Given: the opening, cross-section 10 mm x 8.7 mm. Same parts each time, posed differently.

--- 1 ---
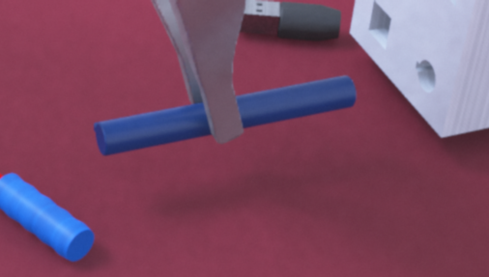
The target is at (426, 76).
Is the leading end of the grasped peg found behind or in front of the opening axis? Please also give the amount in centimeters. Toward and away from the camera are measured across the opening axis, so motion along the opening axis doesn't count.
0.00 cm
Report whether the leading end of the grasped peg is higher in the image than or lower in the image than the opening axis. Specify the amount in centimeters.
0.00 cm
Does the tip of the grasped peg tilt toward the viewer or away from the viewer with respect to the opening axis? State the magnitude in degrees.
0 degrees
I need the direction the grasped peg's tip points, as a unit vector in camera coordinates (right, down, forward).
[0.94, -0.21, 0.29]

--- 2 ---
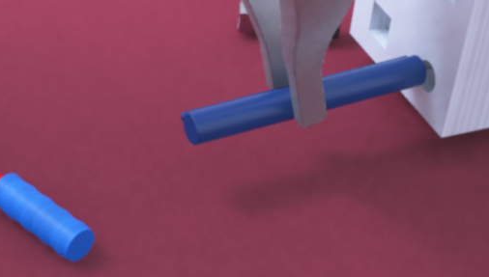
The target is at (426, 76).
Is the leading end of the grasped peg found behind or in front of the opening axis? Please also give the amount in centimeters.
0.31 cm behind
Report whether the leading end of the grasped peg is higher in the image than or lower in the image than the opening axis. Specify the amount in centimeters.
0.20 cm higher
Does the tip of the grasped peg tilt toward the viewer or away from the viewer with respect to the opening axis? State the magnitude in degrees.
4 degrees away
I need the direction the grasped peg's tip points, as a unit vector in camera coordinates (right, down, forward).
[0.90, -0.26, 0.34]

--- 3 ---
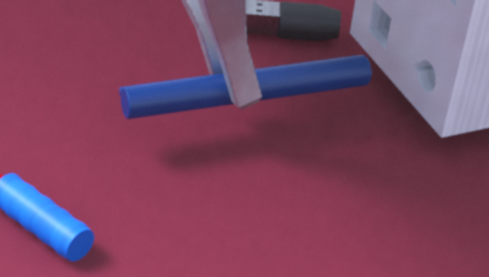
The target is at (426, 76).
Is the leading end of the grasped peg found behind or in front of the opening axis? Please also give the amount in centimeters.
1.25 cm behind
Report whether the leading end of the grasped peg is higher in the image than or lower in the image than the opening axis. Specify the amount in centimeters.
0.47 cm higher
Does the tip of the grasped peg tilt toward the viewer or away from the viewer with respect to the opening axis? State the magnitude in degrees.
2 degrees toward
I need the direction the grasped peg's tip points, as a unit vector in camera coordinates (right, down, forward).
[0.95, -0.16, 0.26]

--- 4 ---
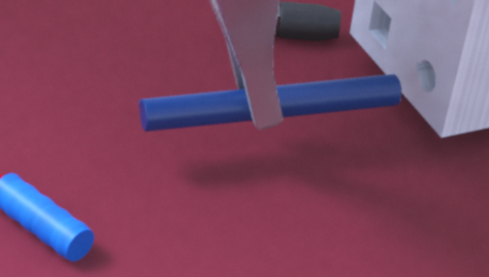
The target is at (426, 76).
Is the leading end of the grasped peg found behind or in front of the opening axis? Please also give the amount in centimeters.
0.04 cm behind
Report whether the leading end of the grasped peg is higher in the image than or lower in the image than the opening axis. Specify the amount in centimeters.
0.19 cm lower
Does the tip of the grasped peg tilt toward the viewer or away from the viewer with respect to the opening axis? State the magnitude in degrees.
6 degrees toward
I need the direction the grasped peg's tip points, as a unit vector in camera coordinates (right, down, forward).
[0.97, -0.12, 0.19]

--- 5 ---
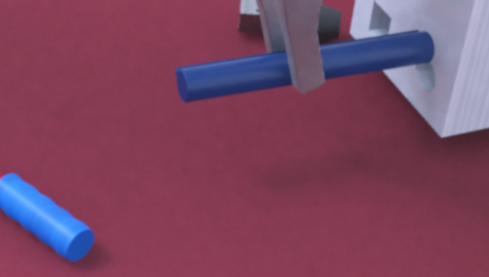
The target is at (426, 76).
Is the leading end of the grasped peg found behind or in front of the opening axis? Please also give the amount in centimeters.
0.32 cm in front
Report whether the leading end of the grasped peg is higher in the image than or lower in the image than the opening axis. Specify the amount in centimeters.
0.75 cm higher
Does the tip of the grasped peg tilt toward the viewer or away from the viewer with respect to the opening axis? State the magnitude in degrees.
2 degrees toward
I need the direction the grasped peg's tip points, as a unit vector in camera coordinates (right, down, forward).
[0.95, -0.18, 0.26]

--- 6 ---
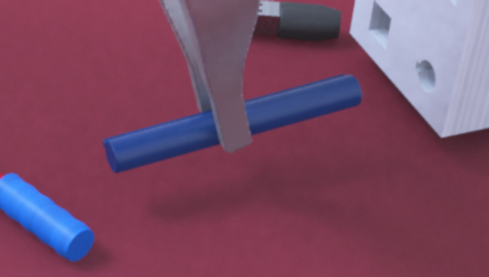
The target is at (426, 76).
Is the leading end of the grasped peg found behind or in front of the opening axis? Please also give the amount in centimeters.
0.00 cm
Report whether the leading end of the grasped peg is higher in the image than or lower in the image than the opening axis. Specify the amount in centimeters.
0.00 cm
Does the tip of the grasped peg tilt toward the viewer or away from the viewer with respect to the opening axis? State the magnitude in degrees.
0 degrees
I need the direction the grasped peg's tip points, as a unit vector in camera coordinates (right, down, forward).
[0.92, -0.28, 0.28]

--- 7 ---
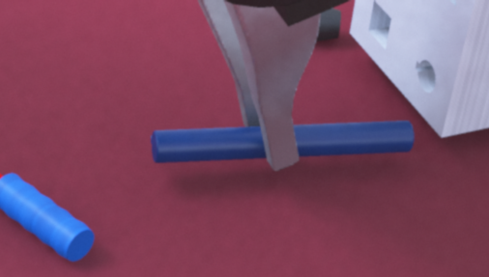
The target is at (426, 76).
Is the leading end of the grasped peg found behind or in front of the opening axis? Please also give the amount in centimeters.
0.03 cm in front
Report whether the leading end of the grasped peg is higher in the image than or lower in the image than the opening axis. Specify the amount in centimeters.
1.46 cm lower
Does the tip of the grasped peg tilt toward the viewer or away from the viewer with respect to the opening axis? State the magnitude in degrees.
7 degrees toward
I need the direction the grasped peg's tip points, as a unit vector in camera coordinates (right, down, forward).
[0.98, -0.05, 0.17]

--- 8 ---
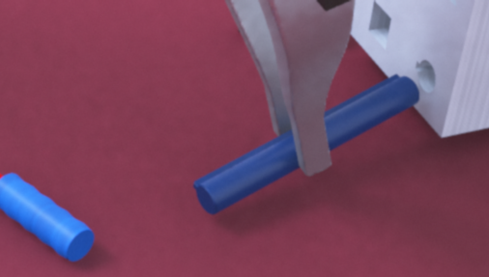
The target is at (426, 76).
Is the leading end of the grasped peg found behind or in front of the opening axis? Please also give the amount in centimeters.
0.40 cm behind
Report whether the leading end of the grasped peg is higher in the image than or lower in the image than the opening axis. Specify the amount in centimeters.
0.27 cm lower
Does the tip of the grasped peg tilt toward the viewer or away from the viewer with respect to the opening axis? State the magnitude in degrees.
7 degrees away
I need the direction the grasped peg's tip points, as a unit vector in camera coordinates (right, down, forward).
[0.82, -0.45, 0.37]
